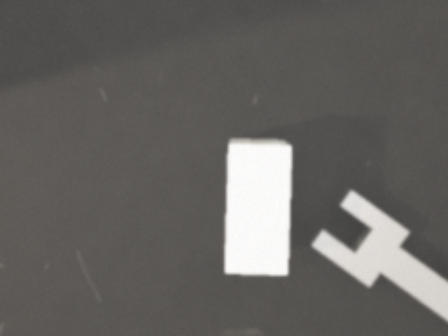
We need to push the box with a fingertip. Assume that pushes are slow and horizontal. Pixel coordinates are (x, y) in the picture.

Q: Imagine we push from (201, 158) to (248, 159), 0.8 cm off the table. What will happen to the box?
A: It slides, and turns clockwise by about 35° (seen from above).
